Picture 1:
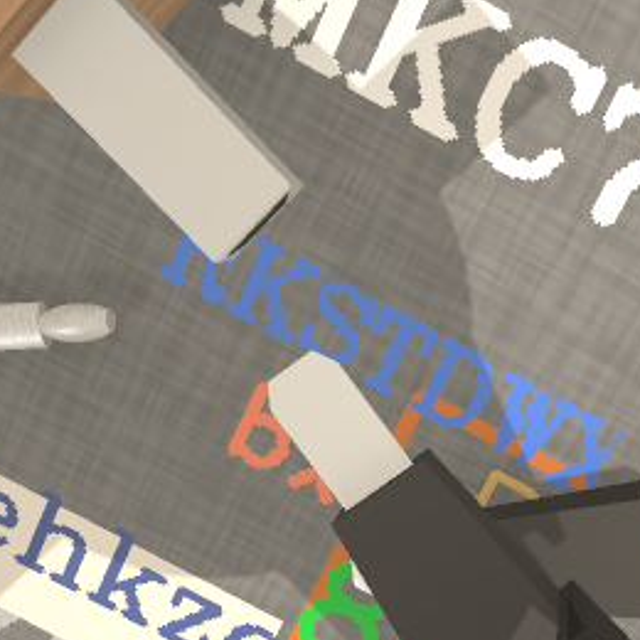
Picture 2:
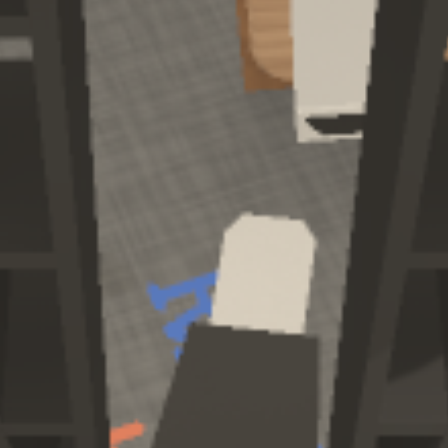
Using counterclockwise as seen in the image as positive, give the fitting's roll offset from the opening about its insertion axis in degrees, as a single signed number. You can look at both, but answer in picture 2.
-6

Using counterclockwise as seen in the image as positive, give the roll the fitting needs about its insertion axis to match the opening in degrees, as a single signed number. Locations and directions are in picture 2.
6

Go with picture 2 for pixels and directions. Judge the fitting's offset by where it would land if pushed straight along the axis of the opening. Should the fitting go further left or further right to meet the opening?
right

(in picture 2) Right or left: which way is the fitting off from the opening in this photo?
It's off to the left.

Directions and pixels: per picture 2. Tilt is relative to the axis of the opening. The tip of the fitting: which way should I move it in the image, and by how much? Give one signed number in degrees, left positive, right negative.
8°

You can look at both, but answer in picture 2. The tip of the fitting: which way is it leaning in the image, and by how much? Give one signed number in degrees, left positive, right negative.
-8°
